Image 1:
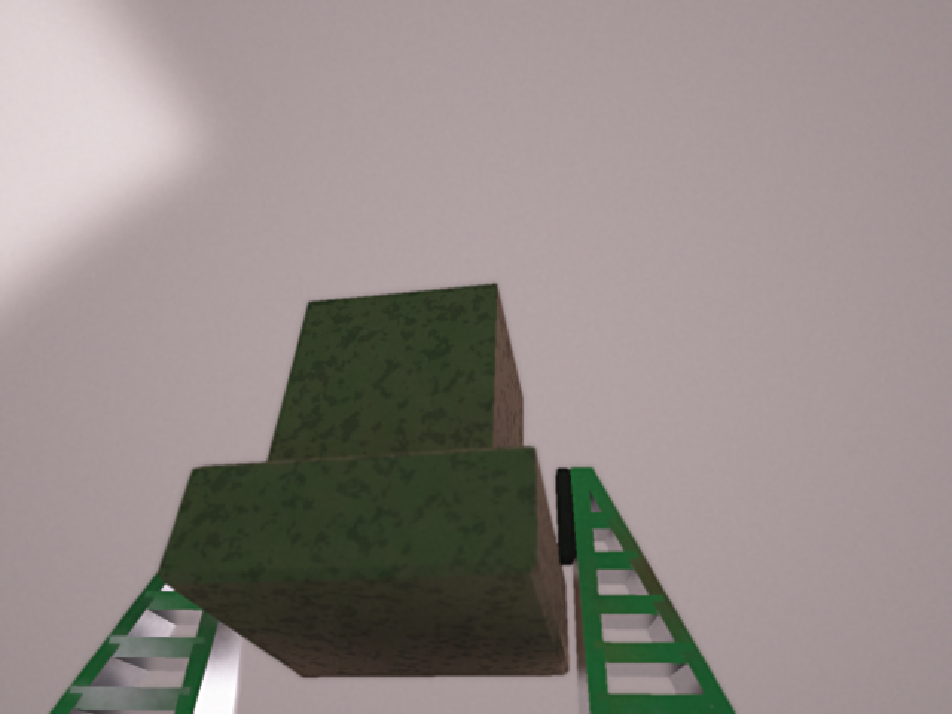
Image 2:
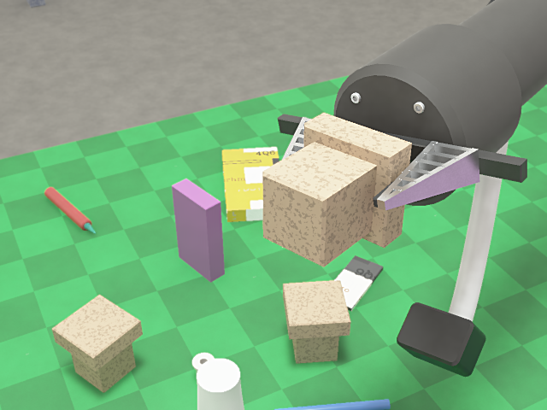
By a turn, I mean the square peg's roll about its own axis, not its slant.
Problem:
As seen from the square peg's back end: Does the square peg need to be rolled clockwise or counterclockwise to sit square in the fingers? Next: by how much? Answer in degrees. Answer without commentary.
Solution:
clockwise, 9°
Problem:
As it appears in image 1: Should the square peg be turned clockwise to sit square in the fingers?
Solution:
yes
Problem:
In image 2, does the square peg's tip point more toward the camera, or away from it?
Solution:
toward
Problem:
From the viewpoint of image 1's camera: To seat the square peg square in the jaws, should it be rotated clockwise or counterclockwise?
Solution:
clockwise
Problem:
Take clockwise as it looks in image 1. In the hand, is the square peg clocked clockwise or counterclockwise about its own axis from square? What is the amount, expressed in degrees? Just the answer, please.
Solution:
counterclockwise, 9°
